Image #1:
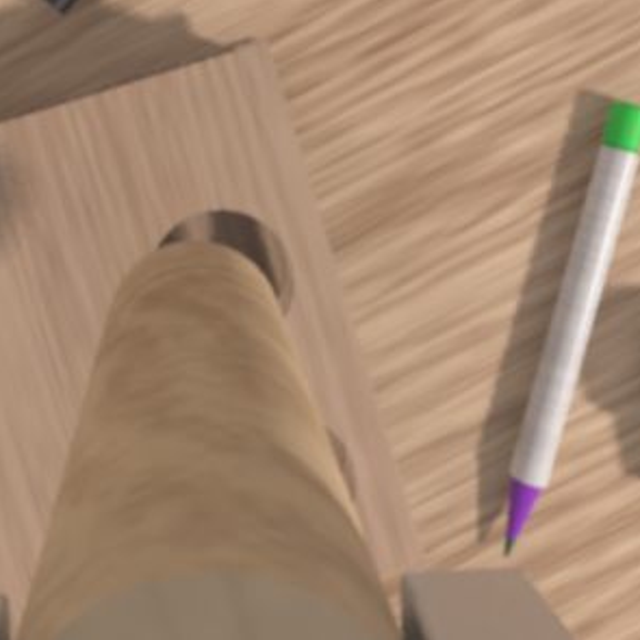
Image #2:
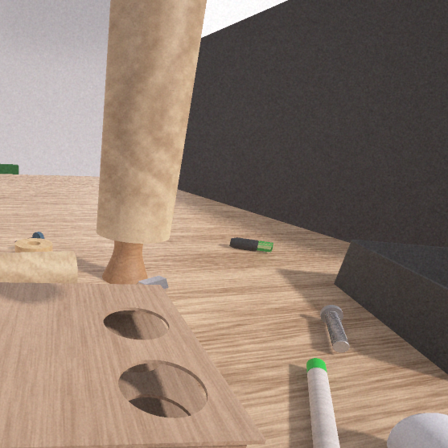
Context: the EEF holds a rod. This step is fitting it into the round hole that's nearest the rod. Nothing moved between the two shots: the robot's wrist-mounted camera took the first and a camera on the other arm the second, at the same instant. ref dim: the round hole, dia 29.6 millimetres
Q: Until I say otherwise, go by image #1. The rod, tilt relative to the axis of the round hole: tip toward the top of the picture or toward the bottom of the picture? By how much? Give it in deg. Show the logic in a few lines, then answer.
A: Tip at (194, 327)
50 mm back along its center line: (198, 422)
If it were straight, that would be at (198, 428)
The difference has a component of 6.2 px toward the top of the picture
At about 7.88 px/mm, that's 6.2 / 7.88 = 0.8 mm
Its back end leans asin(0.8 / 50) = 1° that way, so its tip points toward the bottom of the picture
So: 1 degree down

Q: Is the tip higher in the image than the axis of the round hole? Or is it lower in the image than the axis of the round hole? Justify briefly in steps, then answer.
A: Tip at (194, 327), round hole at (220, 282)
Gap along the axis ≈ 39.3 mm
Pushed straight in, it lands at (192, 277)
Its miss has a component of 4.7 px toward the top of the picture
Scale that way ≈ 4.91 px/mm
Offset = 4.7 / 4.91 = 1.0 mm
So: higher

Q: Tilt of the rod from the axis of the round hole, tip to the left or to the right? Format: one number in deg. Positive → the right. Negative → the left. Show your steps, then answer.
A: Tip at (194, 327)
50 mm back along its center line: (198, 422)
If it were straight, that would be at (198, 428)
The difference has a component of 0.4 px to the left
At about 7.94 px/mm, that's 0.4 / 7.94 = 0.1 mm
Its back end leans asin(0.1 / 50) = 0° that way
So: 0

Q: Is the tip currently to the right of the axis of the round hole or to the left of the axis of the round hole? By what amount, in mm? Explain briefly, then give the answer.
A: Tip at (194, 327), round hole at (220, 282)
Gap along the axis ≈ 39.3 mm
Pushed straight in, it lands at (192, 277)
Its miss has a component of 29.0 px to the left
Scale that way ≈ 4.93 px/mm
Offset = 29.0 / 4.93 = 5.9 mm
So: 5.9 mm left

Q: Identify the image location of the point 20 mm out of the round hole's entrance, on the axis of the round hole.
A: (224, 305)

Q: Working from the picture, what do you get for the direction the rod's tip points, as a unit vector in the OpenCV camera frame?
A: [-0.02, -0.01, 1.00]

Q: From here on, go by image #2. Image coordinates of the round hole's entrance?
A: (135, 322)

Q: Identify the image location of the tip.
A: (132, 233)

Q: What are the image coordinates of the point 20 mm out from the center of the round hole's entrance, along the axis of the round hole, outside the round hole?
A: (141, 281)

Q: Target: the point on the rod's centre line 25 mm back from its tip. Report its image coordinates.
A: (139, 166)

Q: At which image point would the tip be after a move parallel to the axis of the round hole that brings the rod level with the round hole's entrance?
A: (123, 319)
